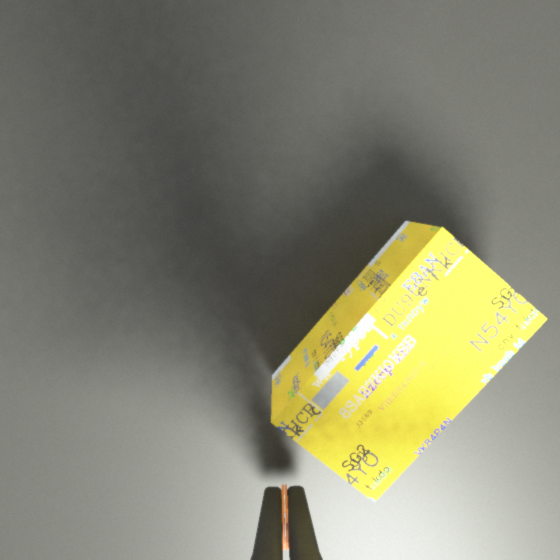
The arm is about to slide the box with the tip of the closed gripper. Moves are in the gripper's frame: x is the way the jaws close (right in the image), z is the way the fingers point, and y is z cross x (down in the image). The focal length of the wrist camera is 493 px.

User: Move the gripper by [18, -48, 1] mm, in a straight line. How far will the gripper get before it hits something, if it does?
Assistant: About 19 mm
